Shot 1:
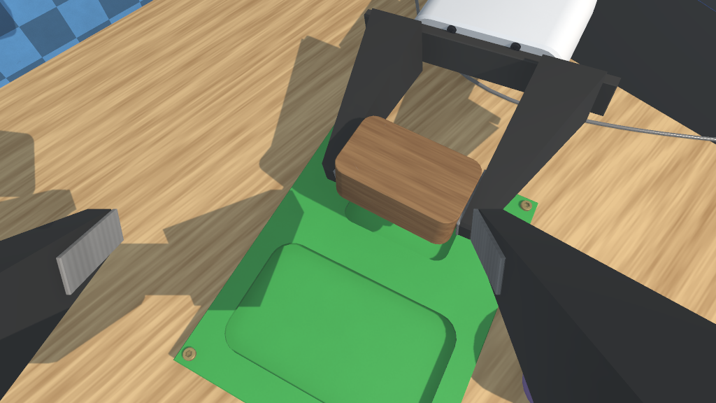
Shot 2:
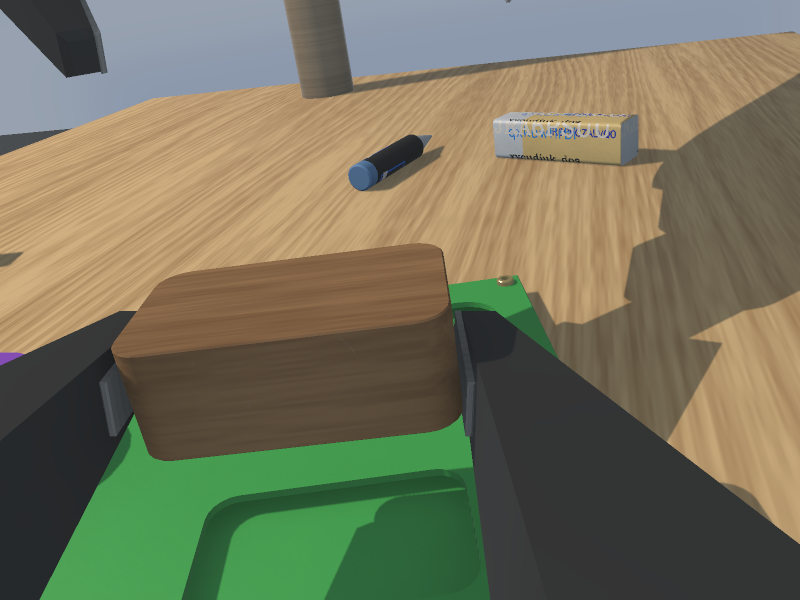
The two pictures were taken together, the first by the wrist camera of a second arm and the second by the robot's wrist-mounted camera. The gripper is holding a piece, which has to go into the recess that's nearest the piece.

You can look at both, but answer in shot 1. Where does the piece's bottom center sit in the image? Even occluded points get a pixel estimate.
(403, 191)
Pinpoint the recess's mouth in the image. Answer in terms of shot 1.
(404, 213)
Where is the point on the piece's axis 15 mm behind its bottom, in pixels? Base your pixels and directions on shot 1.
(406, 174)
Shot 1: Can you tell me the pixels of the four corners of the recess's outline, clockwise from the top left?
(370, 166), (468, 209), (442, 265), (340, 216)
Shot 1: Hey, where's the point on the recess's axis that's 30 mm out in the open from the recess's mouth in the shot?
(410, 184)
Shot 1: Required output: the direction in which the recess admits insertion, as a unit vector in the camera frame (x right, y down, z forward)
[-0.01, 0.48, 0.88]
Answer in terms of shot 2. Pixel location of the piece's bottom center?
(310, 392)
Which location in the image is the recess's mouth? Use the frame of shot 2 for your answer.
(332, 539)
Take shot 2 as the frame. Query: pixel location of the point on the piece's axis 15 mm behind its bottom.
(296, 326)
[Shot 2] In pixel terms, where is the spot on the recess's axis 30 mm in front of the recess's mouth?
(305, 422)
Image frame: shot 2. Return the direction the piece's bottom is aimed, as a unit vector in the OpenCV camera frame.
[0.13, 0.89, 0.43]
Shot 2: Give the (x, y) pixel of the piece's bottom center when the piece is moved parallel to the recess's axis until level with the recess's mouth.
(338, 517)
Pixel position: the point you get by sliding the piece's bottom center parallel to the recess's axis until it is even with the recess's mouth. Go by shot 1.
(397, 221)
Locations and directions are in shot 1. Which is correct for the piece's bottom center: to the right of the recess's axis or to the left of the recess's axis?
left
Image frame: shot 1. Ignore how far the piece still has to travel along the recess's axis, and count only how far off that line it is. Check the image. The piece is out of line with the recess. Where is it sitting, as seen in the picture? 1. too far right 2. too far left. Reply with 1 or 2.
2
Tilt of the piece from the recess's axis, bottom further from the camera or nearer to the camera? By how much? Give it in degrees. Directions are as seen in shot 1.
0°
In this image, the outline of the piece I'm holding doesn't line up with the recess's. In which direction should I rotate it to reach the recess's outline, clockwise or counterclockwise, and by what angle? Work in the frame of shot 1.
Counterclockwise, 2°.
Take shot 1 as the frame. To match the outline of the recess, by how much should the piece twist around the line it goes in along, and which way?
Anticlockwise, 2°.
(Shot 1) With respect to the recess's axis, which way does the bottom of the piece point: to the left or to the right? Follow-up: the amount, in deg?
0°
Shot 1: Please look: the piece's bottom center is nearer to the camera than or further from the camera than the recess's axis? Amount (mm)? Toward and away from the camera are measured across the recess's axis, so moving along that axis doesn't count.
6 mm nearer
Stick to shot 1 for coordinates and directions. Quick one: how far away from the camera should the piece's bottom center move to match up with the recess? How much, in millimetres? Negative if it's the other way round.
6
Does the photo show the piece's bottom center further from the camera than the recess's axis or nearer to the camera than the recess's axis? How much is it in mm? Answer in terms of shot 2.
6 mm further
